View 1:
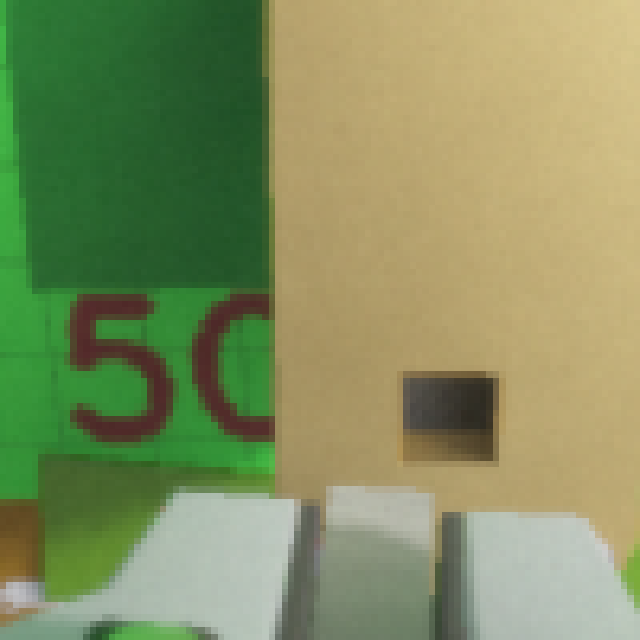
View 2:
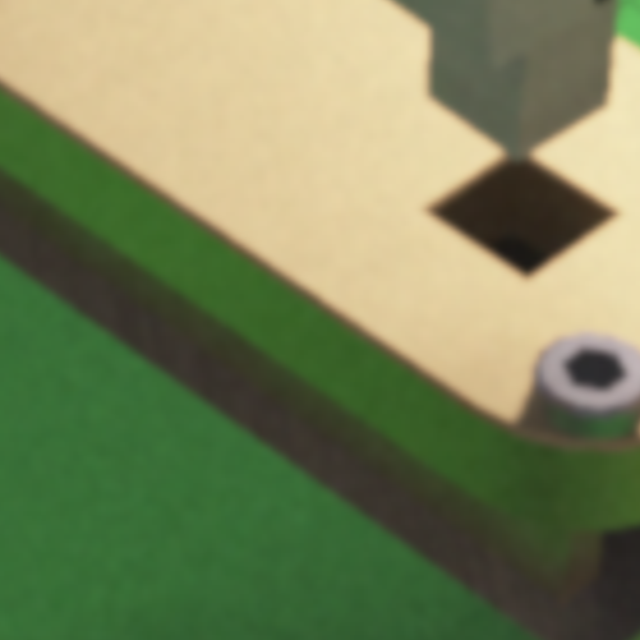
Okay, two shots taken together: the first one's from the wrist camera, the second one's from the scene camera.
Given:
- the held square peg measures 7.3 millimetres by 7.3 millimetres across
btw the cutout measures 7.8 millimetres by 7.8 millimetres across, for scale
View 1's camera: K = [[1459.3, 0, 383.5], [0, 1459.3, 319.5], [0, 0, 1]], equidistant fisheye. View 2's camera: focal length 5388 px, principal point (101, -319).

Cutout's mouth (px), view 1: (449, 420)
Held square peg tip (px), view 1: (378, 533)
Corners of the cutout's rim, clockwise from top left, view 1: (401, 375), (499, 376), (495, 465), (400, 463)
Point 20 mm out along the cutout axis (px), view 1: (453, 537)
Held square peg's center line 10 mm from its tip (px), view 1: (374, 603)
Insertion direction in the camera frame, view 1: [0.03, -0.33, 0.94]
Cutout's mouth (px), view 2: (521, 211)
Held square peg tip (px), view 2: (517, 101)
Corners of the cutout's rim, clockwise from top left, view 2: (427, 209), (516, 149), (616, 213), (527, 275)
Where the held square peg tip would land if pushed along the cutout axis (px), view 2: (502, 281)
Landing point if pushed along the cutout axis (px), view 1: (383, 456)

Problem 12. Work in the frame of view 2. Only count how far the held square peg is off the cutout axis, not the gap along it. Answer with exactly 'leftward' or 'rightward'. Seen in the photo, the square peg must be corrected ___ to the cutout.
rightward

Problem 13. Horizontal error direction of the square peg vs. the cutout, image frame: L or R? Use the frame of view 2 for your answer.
L

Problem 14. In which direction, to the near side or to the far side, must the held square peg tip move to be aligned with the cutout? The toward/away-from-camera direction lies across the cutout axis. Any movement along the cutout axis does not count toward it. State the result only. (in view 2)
Far side

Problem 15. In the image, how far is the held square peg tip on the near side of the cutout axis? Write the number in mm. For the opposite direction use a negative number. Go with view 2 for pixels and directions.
6.1
